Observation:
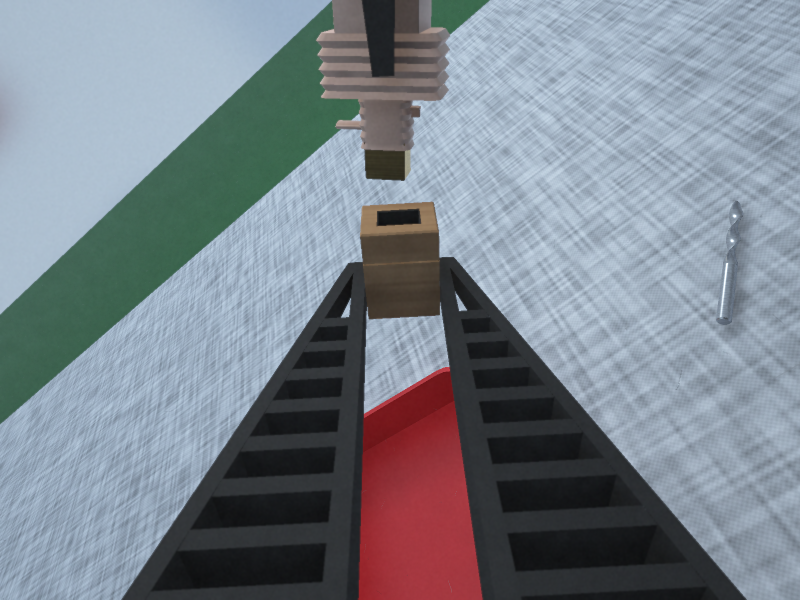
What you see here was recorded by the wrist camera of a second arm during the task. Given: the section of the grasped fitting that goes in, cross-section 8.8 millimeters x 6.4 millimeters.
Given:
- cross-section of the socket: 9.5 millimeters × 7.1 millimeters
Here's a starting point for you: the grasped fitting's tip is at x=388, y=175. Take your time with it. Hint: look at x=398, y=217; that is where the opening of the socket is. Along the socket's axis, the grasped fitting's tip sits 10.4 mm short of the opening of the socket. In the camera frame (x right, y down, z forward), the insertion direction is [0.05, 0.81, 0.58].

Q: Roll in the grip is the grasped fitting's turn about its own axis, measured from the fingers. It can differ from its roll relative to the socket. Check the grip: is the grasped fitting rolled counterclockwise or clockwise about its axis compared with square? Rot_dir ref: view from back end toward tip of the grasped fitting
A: Clockwise

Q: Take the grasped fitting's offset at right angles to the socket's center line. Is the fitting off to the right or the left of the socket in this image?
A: The left

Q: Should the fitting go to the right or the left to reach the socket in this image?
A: The right

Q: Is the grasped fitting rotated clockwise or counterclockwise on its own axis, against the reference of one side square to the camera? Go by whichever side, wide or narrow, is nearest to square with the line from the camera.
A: Clockwise

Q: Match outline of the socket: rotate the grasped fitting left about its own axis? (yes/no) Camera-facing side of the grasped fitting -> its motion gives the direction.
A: No

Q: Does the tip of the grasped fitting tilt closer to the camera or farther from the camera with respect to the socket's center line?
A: Closer
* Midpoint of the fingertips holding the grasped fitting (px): x=383, y=60
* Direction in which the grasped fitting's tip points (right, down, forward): [0.02, 0.87, 0.50]
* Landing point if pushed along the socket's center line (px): x=391, y=217
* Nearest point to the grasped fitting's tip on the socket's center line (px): x=396, y=175
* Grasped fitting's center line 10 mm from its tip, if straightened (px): x=385, y=131
